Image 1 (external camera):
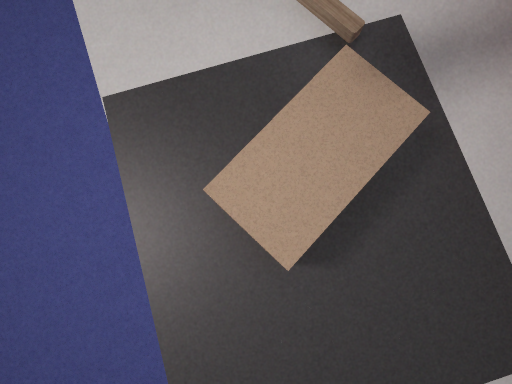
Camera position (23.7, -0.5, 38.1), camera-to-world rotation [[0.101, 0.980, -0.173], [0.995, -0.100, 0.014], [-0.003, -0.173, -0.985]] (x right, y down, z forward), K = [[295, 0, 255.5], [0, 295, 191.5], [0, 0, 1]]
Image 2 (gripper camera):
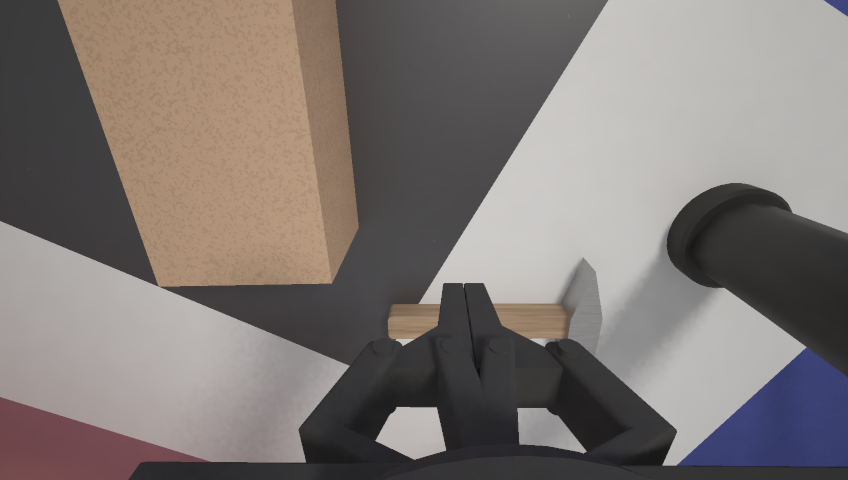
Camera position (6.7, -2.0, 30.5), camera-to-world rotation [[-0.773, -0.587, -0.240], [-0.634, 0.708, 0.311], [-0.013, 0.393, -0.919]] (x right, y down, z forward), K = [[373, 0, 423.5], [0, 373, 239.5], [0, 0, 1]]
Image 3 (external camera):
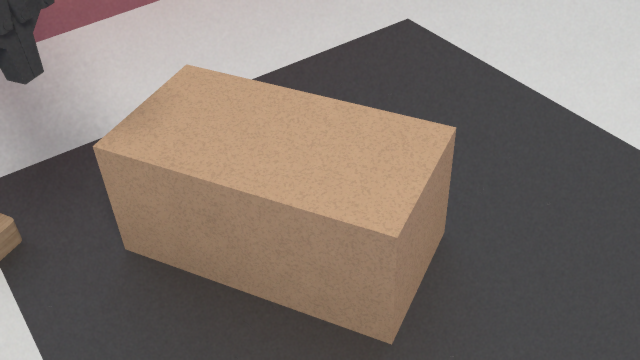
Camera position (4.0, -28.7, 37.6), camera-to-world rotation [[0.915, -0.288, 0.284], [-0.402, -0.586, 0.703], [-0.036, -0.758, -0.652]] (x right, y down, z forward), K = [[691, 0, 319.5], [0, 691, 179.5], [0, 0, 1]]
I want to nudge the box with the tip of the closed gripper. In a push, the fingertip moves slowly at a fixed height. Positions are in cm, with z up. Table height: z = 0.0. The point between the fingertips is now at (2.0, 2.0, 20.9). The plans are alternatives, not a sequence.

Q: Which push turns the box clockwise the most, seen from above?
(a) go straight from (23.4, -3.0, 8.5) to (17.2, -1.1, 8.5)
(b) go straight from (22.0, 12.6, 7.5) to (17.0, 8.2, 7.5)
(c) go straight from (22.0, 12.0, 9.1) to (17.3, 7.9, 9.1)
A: (a)
